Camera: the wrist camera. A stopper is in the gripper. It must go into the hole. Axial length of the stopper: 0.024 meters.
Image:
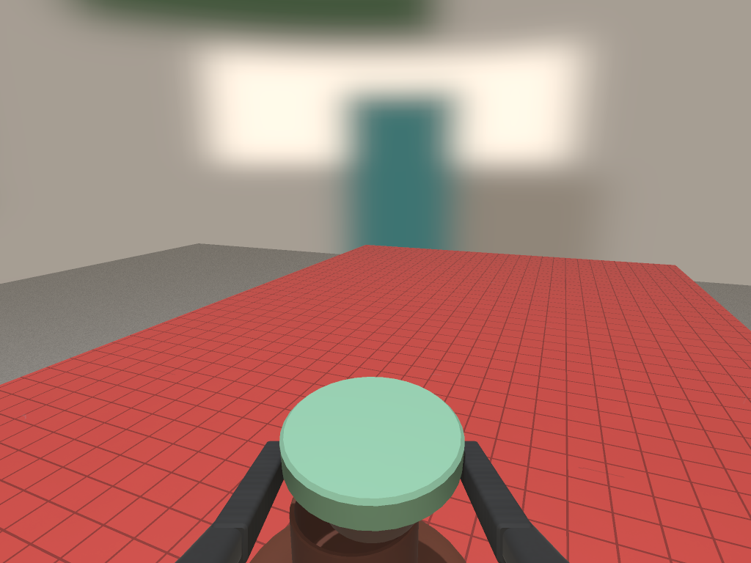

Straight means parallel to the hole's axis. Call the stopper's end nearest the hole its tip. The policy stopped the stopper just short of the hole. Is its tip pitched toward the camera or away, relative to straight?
Its tip is pitched away from the camera.
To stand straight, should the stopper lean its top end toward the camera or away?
away
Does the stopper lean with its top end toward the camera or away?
toward
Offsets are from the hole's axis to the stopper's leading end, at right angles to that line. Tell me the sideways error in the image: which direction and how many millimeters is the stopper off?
Right, 5.0 mm
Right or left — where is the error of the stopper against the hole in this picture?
Right
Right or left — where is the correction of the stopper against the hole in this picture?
Left
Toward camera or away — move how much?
3.1 mm away from the camera.
